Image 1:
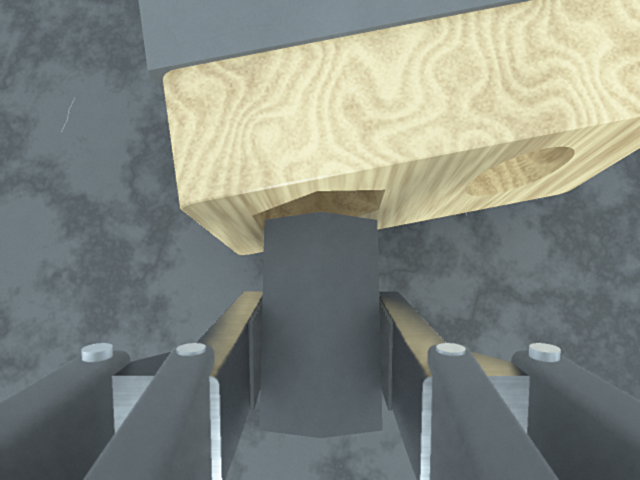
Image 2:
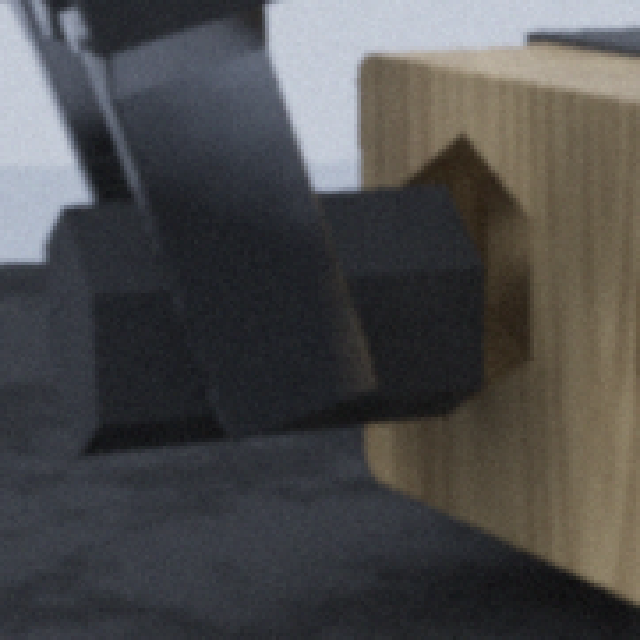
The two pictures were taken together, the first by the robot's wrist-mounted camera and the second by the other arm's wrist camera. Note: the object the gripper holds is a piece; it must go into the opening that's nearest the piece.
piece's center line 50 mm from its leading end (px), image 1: [320, 414]
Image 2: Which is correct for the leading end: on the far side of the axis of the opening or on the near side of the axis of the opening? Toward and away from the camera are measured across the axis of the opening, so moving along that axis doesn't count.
far side
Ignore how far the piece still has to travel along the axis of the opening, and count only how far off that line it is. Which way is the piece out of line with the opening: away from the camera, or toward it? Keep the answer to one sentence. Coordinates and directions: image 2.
It is out of line away from the camera.
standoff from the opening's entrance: 3.0 mm
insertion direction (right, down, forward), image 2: [0.76, -0.16, 0.63]
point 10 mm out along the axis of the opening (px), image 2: [404, 277]
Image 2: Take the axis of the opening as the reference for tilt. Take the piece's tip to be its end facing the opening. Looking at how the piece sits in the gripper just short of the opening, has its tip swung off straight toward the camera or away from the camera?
Its tip has swung 10° toward the camera.
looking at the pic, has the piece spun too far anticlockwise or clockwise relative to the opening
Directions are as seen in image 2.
clockwise
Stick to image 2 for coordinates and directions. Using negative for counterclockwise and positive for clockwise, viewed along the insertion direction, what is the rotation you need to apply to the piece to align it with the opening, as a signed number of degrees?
-2°
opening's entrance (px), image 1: [320, 212]
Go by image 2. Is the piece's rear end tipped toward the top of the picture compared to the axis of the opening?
yes
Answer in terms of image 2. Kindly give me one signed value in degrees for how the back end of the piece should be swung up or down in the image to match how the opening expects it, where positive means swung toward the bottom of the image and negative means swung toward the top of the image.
+3°
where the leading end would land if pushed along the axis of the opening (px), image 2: [463, 300]
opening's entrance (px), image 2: [465, 269]
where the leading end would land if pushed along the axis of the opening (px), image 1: [318, 216]
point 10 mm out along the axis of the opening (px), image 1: [327, 247]
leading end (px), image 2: [445, 302]
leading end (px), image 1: [320, 227]
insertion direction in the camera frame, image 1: [-0.19, -0.96, 0.20]
